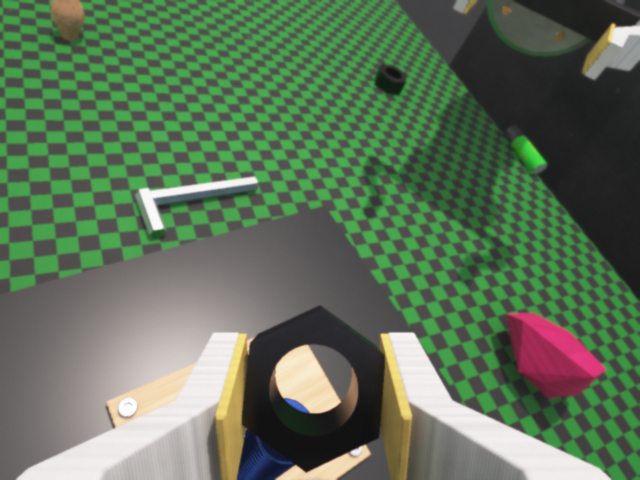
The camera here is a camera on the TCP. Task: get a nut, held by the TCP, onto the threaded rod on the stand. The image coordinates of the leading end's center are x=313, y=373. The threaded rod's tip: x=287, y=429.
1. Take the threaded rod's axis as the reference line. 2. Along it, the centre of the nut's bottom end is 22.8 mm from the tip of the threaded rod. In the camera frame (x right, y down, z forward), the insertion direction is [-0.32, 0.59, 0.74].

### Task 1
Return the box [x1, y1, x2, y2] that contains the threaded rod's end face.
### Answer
[258, 399, 314, 461]
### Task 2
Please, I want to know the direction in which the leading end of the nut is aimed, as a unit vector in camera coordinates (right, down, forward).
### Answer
[0.00, 0.10, 1.00]
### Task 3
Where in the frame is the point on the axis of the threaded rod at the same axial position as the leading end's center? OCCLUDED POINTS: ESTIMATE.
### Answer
x=317, y=401
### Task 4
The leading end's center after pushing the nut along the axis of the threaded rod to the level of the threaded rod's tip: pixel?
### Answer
x=285, y=405
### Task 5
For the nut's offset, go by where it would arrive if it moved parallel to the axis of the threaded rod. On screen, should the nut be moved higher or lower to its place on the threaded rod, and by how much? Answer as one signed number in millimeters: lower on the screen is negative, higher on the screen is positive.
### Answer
-5.7 mm
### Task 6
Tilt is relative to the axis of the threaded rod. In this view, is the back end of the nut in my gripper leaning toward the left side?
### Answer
Yes
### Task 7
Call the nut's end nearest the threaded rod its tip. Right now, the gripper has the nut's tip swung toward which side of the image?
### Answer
Right
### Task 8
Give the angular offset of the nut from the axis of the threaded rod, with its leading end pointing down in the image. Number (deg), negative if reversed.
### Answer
-33
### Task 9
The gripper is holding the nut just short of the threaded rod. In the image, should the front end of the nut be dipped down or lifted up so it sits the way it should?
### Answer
down
